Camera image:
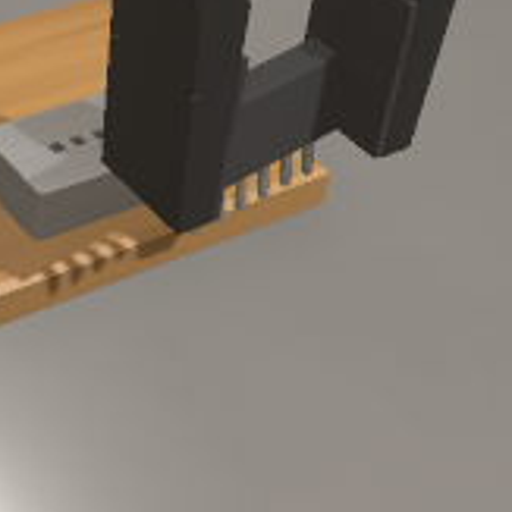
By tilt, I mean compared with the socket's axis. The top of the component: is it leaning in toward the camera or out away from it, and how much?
In toward the camera, 6 degrees
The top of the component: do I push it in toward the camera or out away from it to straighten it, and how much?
Out away from the camera, 6 degrees
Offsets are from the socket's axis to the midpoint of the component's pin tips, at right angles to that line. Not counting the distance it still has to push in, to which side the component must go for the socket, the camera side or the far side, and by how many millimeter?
To the far side, 19.6 mm.
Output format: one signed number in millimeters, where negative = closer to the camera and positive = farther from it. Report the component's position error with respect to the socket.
-19.6
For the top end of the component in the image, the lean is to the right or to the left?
left
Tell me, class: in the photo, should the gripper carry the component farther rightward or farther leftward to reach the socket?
It should carry it farther leftward.
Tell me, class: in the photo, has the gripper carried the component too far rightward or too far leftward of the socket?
It has carried it too far rightward.
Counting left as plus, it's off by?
-19.5 mm
